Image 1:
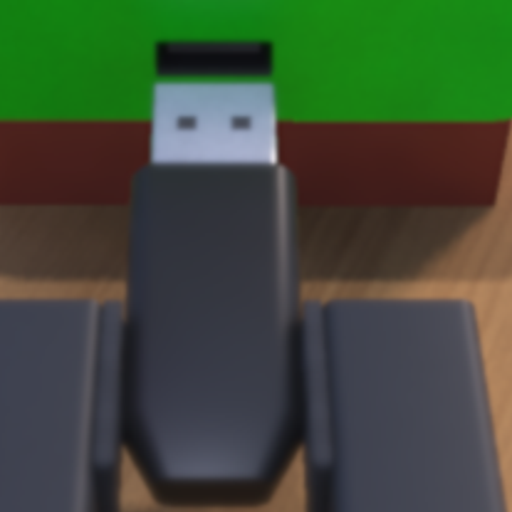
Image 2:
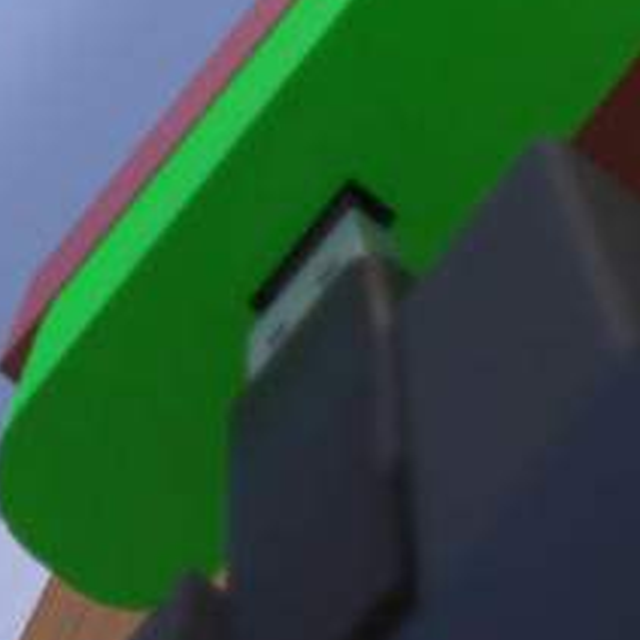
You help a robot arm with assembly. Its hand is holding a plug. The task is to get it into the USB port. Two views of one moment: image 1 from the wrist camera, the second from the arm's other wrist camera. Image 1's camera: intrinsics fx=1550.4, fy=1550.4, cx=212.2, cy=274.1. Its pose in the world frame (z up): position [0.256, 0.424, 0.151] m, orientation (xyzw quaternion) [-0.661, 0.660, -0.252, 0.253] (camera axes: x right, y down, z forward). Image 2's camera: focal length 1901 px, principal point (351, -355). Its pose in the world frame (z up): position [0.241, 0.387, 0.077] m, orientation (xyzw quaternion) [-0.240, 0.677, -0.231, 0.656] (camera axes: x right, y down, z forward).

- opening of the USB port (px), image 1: (214, 59)
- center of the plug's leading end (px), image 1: (214, 98)
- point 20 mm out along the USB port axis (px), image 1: (213, 195)
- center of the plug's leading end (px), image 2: (324, 290)
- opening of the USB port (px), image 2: (322, 260)
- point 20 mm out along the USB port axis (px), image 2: (325, 368)
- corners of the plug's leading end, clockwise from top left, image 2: (352, 205), (402, 243), (295, 375), (246, 337)
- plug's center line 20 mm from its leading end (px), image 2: (340, 421)
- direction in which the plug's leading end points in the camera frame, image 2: [-0.06, -0.06, 1.00]
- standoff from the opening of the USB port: 6 mm
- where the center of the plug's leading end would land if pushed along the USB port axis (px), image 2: (323, 260)
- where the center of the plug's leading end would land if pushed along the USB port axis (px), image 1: (214, 59)

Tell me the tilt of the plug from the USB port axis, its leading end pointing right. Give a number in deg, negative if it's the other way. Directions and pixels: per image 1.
0.1

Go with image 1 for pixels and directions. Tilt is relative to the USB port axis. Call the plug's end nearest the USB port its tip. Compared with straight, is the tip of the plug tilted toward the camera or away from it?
The tip is tilted 3.0° toward the camera.

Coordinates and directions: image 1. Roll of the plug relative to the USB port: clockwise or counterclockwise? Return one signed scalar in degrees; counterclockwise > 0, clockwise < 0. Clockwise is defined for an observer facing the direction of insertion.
0.0

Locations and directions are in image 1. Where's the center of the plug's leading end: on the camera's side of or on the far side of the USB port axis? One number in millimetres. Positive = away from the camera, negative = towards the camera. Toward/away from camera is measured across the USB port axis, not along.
0

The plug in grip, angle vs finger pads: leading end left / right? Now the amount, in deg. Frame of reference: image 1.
0.2° right
